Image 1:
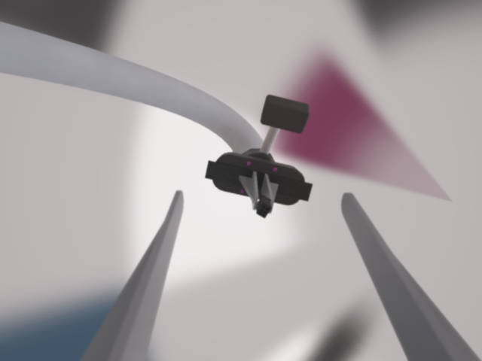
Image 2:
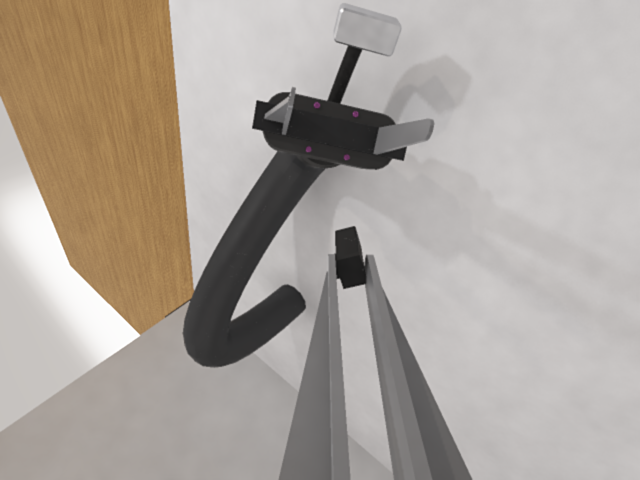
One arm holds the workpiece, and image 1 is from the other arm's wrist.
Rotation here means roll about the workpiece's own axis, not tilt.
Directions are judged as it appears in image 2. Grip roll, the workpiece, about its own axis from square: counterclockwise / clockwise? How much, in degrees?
18 degrees counterclockwise

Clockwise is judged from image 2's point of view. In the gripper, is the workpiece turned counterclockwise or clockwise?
counterclockwise

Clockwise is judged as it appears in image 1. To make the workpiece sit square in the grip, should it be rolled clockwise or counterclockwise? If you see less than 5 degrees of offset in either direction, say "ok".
counterclockwise

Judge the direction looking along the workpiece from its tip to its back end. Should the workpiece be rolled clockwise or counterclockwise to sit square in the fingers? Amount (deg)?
18 degrees counterclockwise
